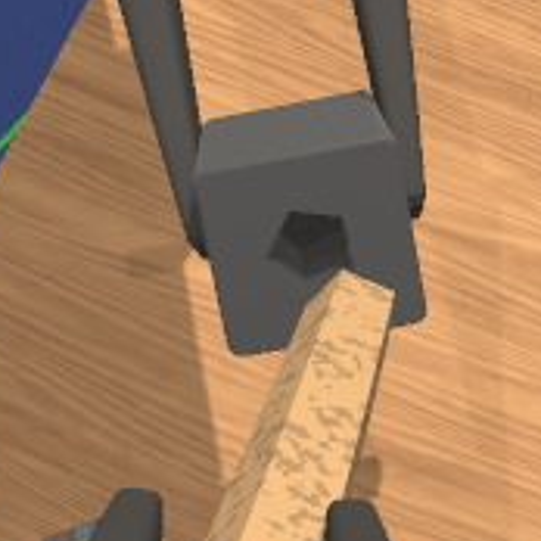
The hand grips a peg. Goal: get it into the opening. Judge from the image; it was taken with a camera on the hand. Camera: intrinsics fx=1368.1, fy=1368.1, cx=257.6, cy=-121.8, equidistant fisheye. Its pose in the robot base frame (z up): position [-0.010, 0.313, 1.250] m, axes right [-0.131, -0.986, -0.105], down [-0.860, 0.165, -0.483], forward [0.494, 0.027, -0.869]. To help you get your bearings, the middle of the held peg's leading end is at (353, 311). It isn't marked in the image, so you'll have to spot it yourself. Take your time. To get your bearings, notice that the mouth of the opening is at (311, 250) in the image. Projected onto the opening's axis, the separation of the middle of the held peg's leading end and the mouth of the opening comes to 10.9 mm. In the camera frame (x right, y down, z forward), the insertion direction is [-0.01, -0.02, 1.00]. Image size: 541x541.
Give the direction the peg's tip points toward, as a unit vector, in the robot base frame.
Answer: [0.51, -0.16, -0.85]

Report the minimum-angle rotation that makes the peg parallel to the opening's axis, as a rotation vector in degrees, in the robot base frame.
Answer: [9, 0, 6]

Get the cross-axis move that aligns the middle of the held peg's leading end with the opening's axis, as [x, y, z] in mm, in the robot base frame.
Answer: [4.2, 3.6, 2.7]

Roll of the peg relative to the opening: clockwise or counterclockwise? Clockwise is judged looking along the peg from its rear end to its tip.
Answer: clockwise

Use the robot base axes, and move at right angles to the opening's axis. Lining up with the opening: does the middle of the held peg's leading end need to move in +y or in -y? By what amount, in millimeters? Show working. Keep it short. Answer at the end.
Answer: Move right ≈ -3.5 mm, along [0.04, -1.00, -0.01]
Move away from the camera ≈ -5.1 mm, along [-0.86, -0.03, -0.51]
y: -3.5 × -1.0 + -5.1 × -0.03 = 3.7 mm
Final answer: +y, 3.7 mm

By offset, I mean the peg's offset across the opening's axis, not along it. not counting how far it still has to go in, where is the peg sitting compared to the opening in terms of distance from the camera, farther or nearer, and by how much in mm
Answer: farther, 5.1 mm

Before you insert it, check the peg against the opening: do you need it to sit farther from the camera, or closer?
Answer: Closer
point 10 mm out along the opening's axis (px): (315, 274)
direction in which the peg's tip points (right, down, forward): [0.18, -0.05, 0.98]
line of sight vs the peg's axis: 22 degrees
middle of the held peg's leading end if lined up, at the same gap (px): (316, 277)
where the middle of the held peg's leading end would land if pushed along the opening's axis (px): (346, 282)
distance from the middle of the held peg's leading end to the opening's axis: 6.2 mm
